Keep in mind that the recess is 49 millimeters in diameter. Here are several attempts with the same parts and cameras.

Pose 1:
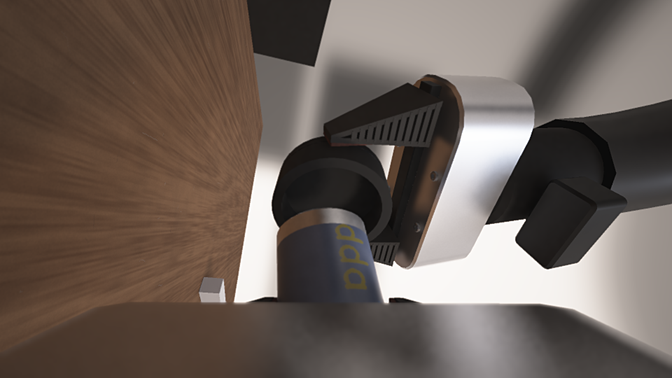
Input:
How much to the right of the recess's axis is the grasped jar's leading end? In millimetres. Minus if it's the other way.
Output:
-5

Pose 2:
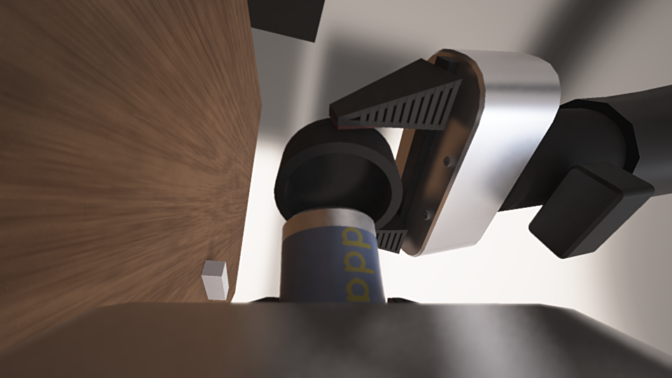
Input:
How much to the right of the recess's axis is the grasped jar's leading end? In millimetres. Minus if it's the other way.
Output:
-4

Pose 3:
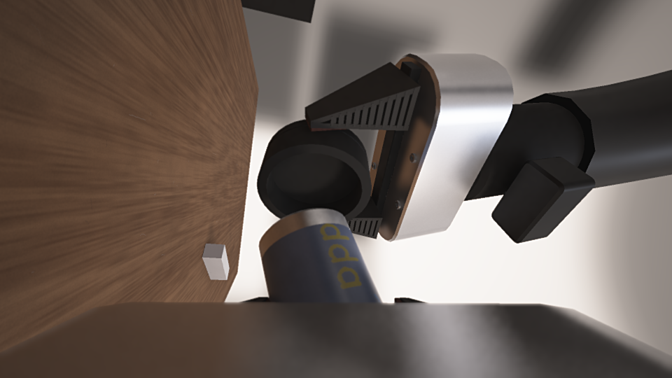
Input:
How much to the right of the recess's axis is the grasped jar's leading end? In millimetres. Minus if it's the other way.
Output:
-4

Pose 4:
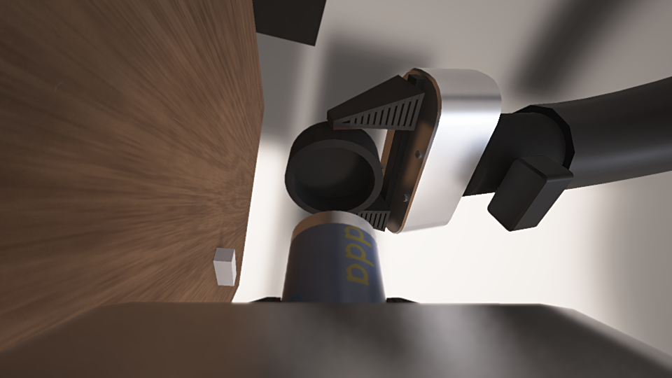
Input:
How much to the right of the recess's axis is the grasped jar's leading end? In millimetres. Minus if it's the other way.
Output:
0
